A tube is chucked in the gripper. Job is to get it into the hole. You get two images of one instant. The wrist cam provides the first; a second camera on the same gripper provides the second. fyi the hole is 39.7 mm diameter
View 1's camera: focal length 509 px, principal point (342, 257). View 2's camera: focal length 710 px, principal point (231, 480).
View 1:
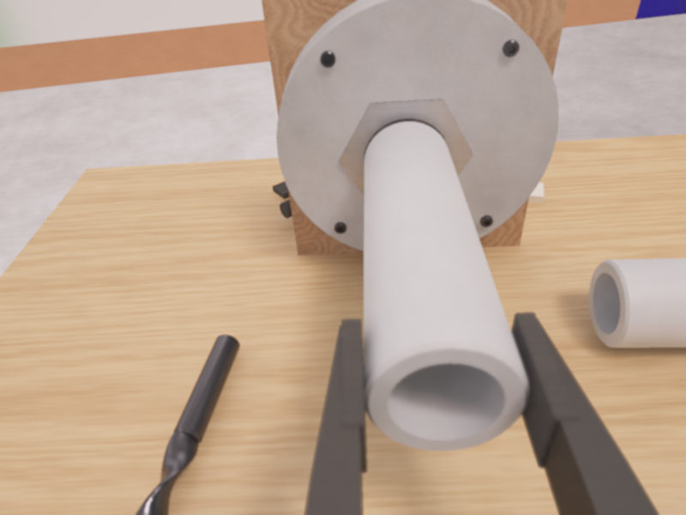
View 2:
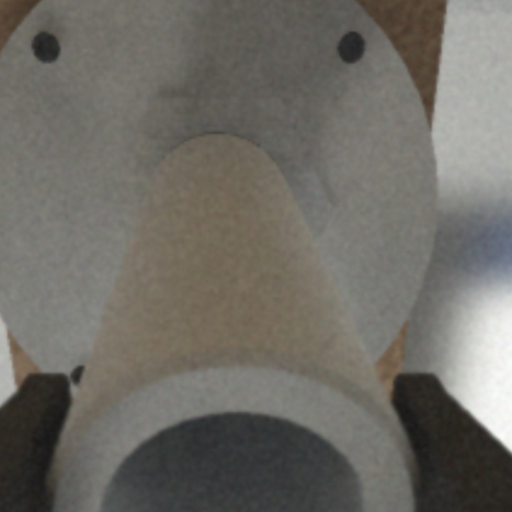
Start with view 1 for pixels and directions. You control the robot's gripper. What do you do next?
Swing the tube's rear end 4 deg further from the camera, pivoting on its leading end. Then slide it straight in.
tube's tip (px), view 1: (406, 162)
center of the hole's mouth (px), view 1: (405, 158)
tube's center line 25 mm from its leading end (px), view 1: (410, 187)
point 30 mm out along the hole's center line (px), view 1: (412, 191)
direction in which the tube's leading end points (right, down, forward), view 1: [0.04, -0.57, 0.82]
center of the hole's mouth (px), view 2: (218, 212)
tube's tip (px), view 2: (218, 214)
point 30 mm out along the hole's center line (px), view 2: (216, 233)
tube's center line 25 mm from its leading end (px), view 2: (219, 239)
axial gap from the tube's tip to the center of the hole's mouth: 4.3 mm
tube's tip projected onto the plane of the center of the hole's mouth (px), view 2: (218, 212)
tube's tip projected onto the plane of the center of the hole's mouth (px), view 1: (405, 158)
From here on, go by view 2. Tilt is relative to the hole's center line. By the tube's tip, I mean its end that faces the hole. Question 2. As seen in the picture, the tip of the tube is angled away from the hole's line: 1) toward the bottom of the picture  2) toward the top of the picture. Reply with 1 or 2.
2
